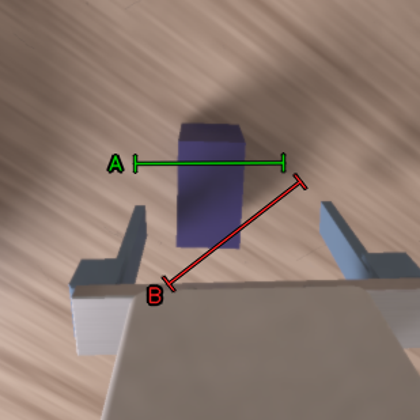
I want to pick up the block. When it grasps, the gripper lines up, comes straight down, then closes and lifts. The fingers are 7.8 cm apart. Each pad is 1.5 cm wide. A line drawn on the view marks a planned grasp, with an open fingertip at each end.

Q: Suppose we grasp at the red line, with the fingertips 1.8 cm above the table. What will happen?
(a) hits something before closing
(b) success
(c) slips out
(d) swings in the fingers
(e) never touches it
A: c
